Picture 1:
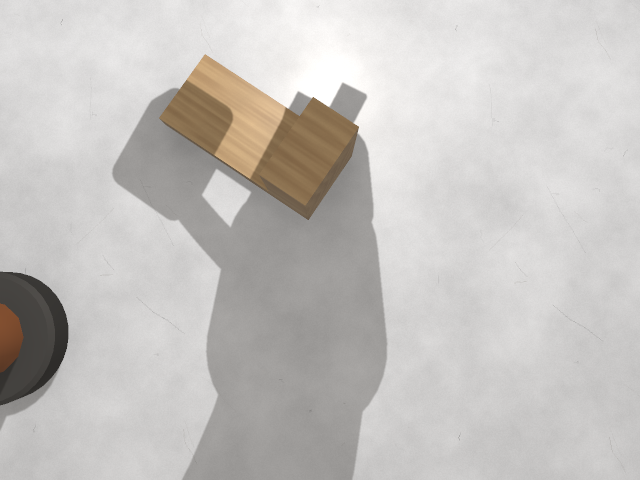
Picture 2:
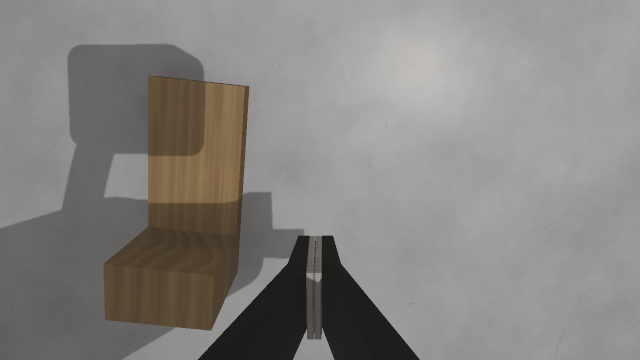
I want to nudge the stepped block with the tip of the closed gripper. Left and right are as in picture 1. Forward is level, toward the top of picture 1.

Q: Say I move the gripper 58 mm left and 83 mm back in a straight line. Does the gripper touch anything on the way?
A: No
